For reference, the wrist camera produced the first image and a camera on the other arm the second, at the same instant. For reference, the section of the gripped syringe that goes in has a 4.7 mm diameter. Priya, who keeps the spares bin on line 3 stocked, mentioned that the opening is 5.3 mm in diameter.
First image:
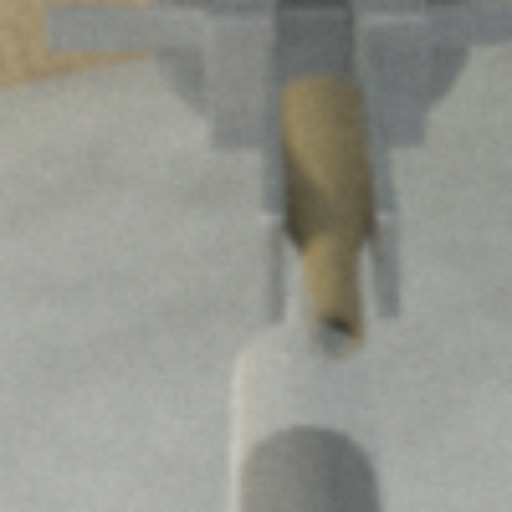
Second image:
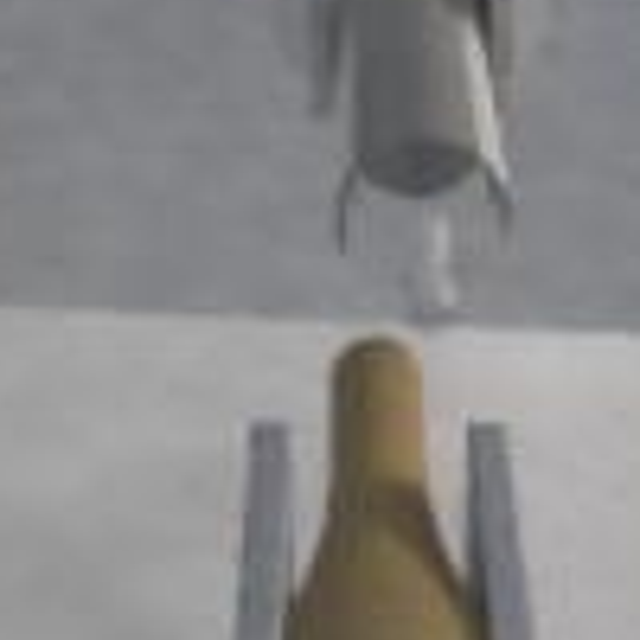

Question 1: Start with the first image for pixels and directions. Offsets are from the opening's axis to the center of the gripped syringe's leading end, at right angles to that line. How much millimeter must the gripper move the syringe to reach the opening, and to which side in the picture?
5 mm to the right
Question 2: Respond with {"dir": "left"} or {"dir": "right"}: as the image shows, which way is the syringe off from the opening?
{"dir": "left"}
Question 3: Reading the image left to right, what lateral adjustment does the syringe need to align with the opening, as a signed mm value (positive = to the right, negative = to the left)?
+5 mm
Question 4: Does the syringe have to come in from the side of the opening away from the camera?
No
